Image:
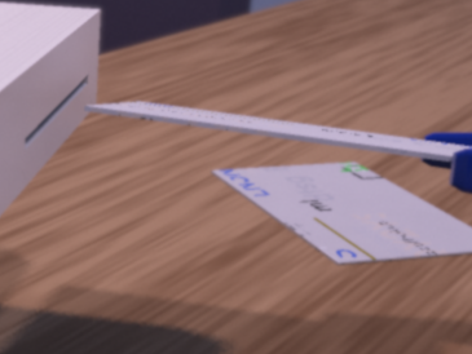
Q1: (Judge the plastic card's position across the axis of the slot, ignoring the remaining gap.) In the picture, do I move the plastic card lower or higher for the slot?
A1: Move it lower in the picture.

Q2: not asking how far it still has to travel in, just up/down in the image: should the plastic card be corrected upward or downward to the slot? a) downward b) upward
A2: a

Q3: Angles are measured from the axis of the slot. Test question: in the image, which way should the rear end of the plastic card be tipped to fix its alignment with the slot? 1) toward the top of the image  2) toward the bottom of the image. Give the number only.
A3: 1

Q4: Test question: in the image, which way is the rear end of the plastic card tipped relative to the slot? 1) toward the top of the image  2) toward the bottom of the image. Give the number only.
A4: 2
